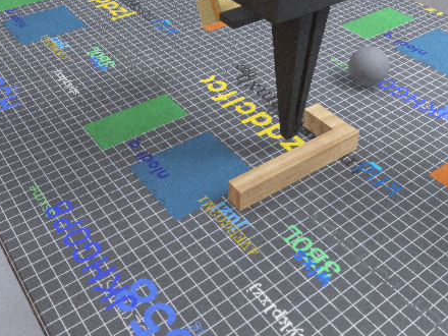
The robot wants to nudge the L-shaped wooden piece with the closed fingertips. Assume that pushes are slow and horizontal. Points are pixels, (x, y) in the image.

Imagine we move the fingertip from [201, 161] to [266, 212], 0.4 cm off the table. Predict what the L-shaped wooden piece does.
It slides, and turns counterclockwise by about 25° (seen from above).
